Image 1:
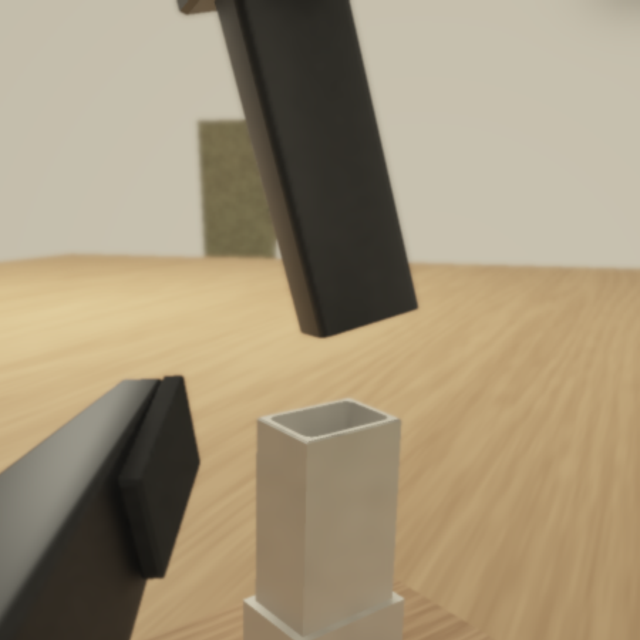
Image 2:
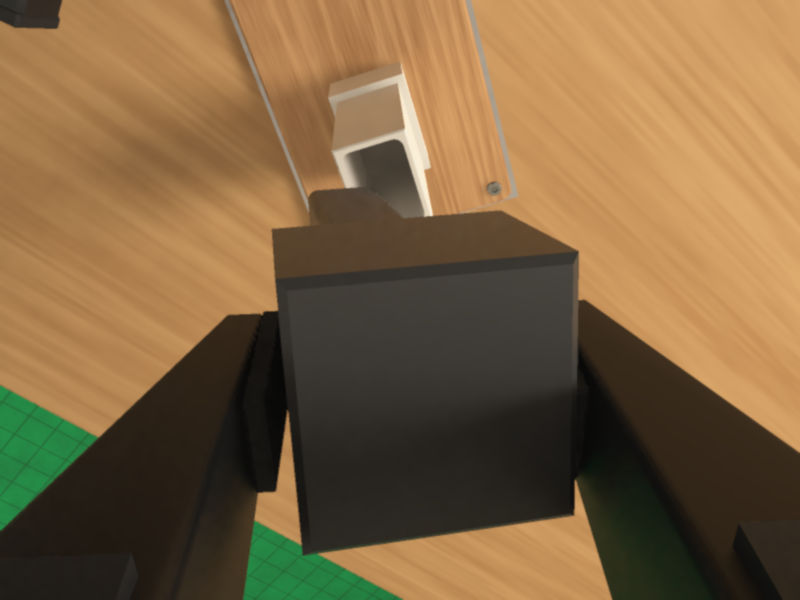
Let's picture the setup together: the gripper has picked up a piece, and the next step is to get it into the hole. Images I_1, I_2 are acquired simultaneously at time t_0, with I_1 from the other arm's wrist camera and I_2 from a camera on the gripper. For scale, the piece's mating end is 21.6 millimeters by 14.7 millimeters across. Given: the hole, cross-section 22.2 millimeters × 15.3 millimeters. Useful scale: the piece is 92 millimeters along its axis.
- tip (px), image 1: x=359, y=320
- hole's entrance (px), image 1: x=330, y=417
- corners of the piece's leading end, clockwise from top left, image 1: x=297, y=332, x=391, y=303, x=422, y=308, x=323, y=339
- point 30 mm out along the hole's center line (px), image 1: x=334, y=280
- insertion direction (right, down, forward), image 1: [-0.06, 0.96, 0.26]
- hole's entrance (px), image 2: x=384, y=188
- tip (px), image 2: x=345, y=238
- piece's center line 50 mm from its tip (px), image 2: x=379, y=300
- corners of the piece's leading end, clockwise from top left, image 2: x=307, y=190, x=375, y=185, x=381, y=283, x=315, y=289
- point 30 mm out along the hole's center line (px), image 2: x=387, y=241
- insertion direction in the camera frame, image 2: [-0.04, -0.49, 0.87]
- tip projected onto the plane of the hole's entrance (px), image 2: x=347, y=197
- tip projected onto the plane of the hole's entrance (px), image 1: x=355, y=430
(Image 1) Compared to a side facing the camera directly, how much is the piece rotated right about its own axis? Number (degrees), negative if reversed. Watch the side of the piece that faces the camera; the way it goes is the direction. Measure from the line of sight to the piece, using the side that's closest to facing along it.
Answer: 21
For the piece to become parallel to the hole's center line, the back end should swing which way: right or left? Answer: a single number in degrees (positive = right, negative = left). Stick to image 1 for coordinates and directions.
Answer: 15
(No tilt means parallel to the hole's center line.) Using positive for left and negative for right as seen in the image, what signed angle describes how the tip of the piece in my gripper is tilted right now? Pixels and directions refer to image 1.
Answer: -15°
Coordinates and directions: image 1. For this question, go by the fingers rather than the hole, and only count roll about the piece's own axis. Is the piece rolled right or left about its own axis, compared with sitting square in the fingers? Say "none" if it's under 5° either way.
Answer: none
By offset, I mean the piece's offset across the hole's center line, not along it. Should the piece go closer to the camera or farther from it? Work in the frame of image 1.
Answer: Farther
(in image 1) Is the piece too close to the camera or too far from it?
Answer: Too close
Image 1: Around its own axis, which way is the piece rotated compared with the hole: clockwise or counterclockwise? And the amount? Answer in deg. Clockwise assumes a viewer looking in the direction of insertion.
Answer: clockwise, 16°
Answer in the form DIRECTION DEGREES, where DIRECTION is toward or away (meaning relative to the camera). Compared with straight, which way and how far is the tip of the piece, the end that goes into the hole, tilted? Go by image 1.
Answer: toward 2
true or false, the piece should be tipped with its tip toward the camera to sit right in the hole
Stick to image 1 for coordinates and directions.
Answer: false
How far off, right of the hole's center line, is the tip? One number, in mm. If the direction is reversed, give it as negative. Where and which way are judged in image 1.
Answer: 5.4
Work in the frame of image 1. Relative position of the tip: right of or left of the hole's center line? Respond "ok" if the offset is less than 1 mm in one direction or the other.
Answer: right
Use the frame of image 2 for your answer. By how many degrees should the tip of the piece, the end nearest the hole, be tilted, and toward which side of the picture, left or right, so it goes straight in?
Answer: 7° to the right
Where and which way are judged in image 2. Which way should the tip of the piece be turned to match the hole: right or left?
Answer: Right
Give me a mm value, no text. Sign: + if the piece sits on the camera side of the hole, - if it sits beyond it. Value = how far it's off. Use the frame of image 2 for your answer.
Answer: -2.4
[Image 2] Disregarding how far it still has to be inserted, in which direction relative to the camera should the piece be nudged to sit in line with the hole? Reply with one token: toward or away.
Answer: toward
